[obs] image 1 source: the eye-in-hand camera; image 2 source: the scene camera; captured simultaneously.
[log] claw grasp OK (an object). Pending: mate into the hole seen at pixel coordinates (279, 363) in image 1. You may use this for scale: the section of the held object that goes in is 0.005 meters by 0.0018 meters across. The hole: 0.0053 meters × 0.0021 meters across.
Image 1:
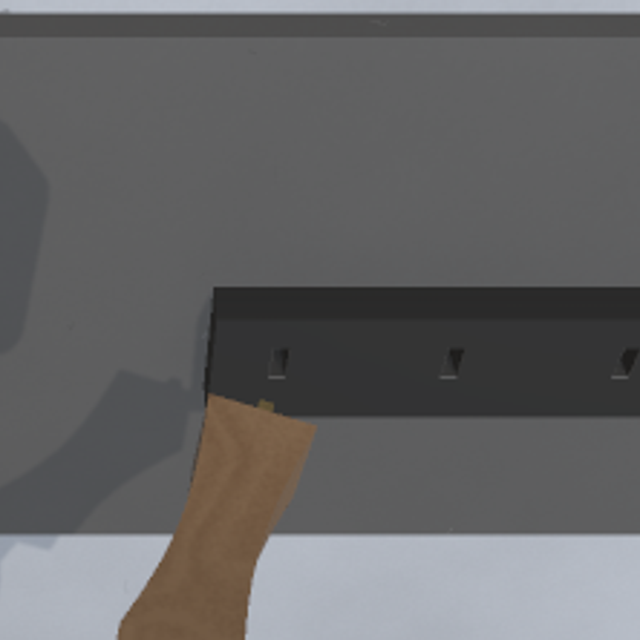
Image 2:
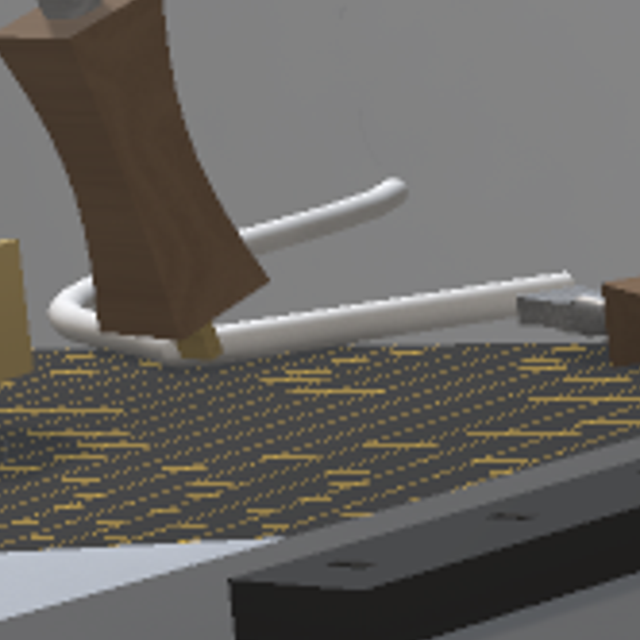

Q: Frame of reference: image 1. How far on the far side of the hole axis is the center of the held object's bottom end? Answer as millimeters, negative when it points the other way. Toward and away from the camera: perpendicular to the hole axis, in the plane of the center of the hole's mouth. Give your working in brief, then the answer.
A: Image 1: leading end at [263, 414], hole at [279, 363]
Image 2: leading end at [202, 355], hole at [350, 564]
Let g be the gap along the axis, d the offset away from image 1's camera, and s the offset to the right in image 1
s ≈ -2.8 mm
In image 1 it looks 5.8 mm out along the axis: 0.7 g + 0.72 d + 0.01 s = 5.8
In image 2 it looks 22.2 mm out along the axis: 0.98 g - 0.1 d + 0.15 s = 22.2
Solving: g = 21.7 mm, d = -13.1 mm
Answer: -13.1
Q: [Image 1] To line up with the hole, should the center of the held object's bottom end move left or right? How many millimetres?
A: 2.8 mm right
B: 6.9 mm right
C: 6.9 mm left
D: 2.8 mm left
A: A
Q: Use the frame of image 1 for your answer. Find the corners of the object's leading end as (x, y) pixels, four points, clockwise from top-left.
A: [260, 398], [274, 403], [266, 430], [252, 426]
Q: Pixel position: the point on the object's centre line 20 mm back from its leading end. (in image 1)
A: [220, 539]
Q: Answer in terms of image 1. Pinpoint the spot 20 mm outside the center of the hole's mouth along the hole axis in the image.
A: [293, 471]
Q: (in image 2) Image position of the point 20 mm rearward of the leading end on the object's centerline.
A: [136, 178]
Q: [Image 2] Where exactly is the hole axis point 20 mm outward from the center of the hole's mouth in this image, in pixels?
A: [327, 364]
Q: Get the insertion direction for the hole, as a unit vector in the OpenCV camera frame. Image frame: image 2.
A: [0.12, 0.99, -0.02]
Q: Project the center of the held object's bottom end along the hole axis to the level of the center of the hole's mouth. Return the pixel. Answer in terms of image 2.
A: [227, 568]
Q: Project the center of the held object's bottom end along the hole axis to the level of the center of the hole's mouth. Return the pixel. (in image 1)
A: [249, 295]
